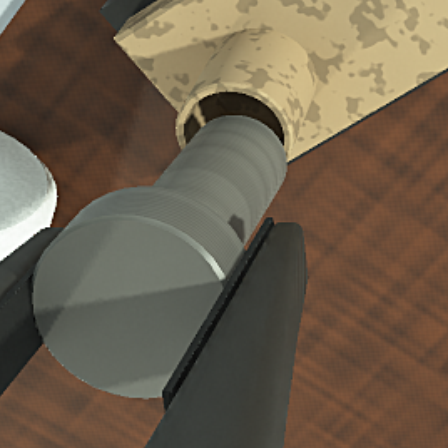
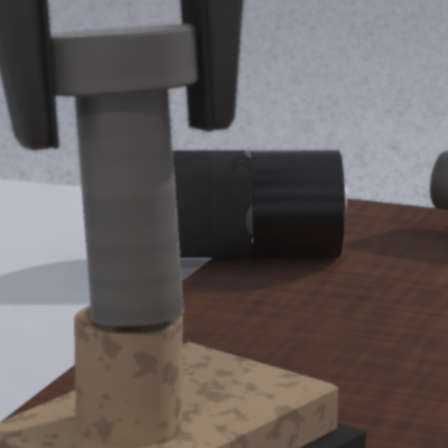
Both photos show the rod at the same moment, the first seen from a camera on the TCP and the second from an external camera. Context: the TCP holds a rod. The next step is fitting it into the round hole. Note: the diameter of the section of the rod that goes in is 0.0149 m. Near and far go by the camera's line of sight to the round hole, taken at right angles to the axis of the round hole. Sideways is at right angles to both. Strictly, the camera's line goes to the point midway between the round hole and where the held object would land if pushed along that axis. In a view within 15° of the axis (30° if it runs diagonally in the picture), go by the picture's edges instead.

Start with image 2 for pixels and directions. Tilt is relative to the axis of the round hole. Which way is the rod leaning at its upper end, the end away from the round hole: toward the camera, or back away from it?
Back away from it
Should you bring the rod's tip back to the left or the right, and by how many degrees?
The left, 4°
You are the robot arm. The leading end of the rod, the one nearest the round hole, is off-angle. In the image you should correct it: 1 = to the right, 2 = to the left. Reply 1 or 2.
2
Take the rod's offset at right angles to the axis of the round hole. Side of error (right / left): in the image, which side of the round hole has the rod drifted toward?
Right
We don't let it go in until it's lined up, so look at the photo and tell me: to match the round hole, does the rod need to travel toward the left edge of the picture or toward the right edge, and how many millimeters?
Toward the left edge, 1.5 mm
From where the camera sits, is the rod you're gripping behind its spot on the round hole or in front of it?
In front
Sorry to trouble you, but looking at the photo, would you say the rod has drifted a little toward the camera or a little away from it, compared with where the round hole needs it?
toward
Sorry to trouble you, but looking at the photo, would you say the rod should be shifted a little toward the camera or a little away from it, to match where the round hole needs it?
away
